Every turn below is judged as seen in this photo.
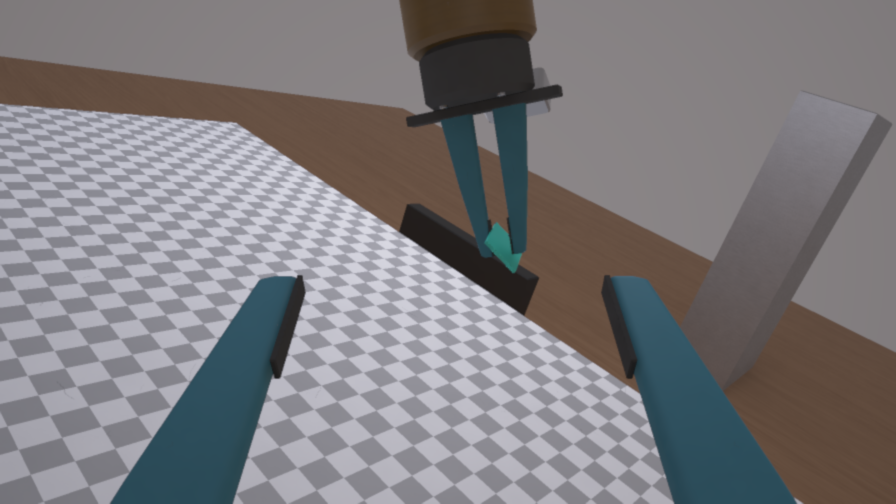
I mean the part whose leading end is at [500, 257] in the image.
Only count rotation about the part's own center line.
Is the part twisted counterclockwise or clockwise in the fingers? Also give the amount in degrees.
Counterclockwise, 31.1 deg
